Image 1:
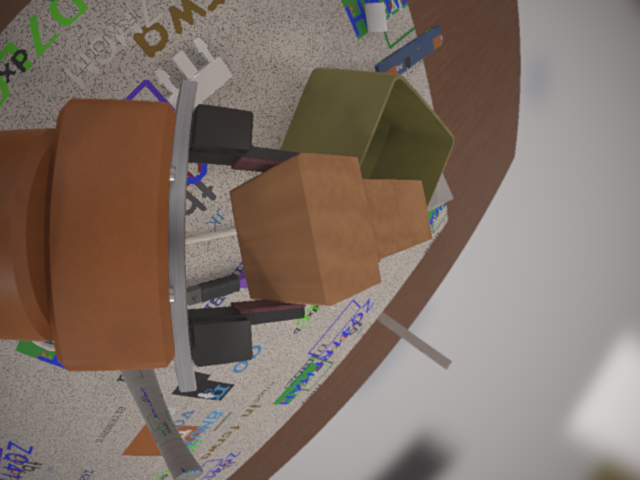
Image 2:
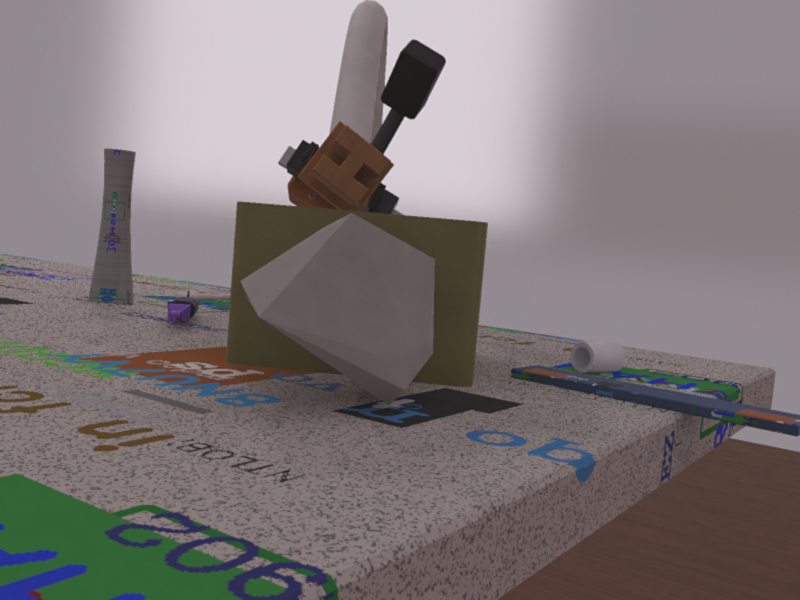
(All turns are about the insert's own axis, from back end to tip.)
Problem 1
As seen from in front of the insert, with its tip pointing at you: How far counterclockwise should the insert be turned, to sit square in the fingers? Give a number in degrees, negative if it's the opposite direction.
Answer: 6.6
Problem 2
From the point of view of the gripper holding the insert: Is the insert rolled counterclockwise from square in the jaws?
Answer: yes
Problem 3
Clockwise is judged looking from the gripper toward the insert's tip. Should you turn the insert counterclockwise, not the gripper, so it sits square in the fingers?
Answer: no
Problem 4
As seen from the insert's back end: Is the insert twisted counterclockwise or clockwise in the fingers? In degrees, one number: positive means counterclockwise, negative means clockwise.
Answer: 6.6
